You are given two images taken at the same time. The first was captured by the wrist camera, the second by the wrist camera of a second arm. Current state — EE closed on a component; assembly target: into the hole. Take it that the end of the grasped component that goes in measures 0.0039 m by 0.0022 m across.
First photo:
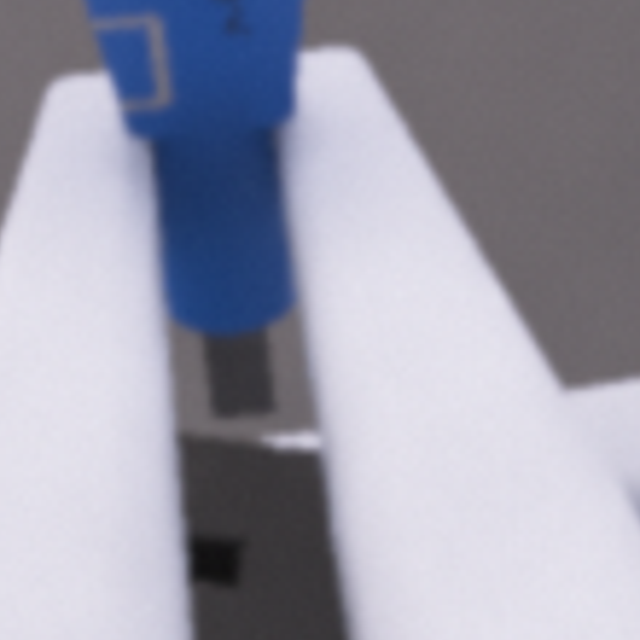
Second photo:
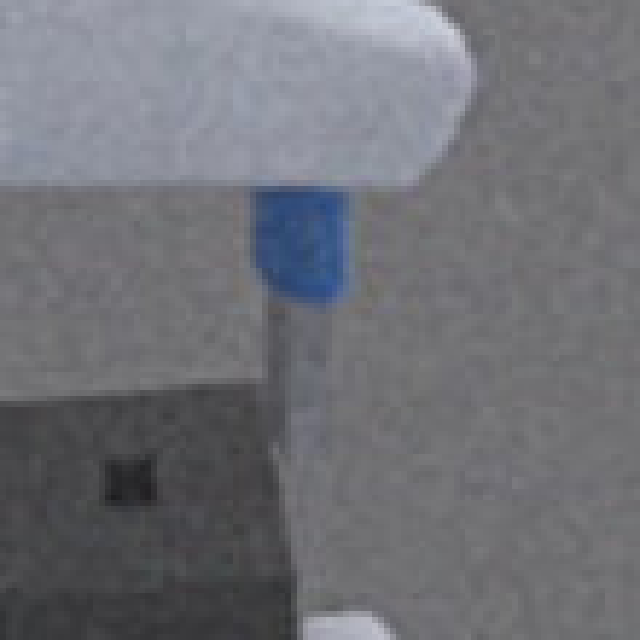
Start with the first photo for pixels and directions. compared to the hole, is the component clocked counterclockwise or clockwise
counterclockwise
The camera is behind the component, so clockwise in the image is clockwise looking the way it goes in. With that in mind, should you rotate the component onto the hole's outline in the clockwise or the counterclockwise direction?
Rotate it in the clockwise direction.
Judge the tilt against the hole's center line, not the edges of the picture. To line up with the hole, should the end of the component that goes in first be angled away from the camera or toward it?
away
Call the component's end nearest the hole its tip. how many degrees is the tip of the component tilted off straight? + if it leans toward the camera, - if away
+3°
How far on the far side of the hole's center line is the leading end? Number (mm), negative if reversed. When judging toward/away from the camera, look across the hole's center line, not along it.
8
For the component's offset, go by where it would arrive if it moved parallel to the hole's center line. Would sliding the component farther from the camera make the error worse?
Yes
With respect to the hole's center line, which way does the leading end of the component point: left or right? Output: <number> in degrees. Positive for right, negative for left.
-1
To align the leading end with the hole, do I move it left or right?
left
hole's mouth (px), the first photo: (203, 558)
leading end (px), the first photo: (242, 401)
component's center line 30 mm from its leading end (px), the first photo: (208, 102)
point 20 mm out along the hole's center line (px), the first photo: (173, 393)
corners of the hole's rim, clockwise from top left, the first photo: (170, 532), (243, 540), (237, 585), (163, 576)
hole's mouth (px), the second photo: (130, 481)
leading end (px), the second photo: (295, 440)
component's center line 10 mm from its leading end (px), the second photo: (297, 281)
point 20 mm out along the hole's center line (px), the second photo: (101, 163)
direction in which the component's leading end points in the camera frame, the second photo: [0.06, 0.85, 0.52]
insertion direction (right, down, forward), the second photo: [0.11, 0.85, 0.52]
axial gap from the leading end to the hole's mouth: 3 mm
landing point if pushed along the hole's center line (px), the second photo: (297, 483)
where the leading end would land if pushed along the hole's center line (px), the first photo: (245, 423)
